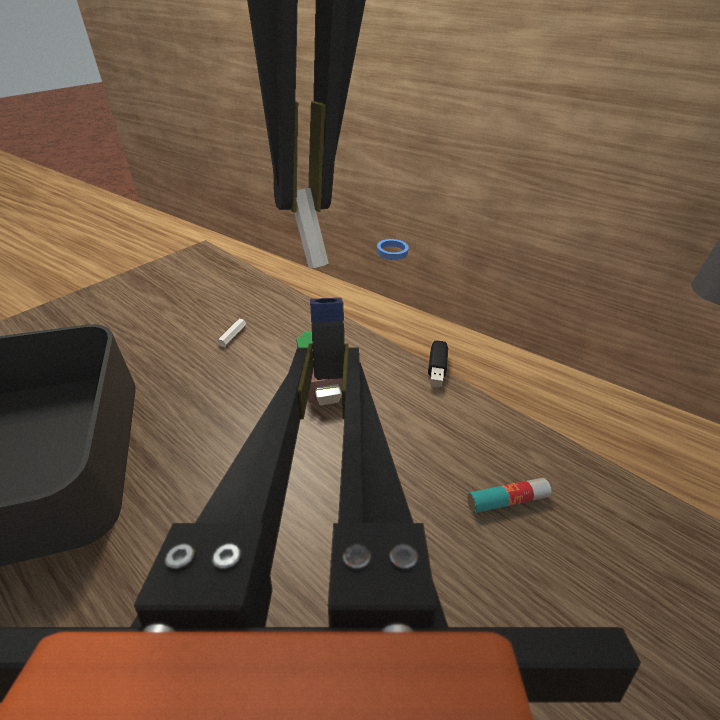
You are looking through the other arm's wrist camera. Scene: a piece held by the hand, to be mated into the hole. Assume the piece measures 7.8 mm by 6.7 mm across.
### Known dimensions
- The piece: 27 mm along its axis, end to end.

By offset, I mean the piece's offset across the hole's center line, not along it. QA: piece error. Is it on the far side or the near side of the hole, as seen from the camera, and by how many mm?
Far side, 9.6 mm

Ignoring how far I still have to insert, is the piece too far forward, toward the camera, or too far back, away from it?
It's too far back.

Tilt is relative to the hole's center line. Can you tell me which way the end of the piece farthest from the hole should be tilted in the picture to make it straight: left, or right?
Right

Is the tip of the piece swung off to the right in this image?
Yes.

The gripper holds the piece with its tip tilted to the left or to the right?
The tip is tilted to the right.

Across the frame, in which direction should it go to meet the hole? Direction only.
right

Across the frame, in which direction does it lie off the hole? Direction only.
left
